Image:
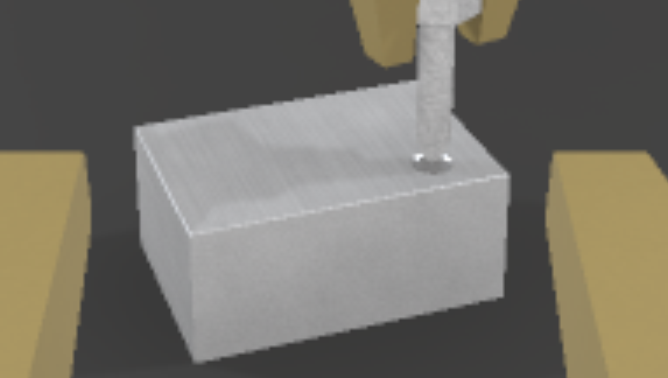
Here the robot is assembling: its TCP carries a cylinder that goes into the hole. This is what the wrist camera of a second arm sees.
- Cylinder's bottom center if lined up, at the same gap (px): (432, 158)
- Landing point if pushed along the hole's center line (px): (432, 163)
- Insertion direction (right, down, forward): [0.01, 0.92, 0.40]
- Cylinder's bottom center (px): (432, 158)
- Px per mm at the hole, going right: 4.6
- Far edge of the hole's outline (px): (432, 154)
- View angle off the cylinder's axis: 61°

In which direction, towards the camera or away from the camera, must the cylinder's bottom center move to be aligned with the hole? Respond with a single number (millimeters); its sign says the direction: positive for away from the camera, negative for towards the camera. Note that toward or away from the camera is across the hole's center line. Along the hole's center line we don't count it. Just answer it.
0.0
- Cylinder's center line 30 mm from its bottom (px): (436, 31)
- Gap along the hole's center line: 1.3 mm
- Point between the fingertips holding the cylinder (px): (436, 48)

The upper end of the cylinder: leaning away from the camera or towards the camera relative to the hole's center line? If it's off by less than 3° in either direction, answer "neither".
neither
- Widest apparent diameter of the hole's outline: 38 px
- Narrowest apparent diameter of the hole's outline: 19 px
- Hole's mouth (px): (432, 163)
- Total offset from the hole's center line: 0.1 mm
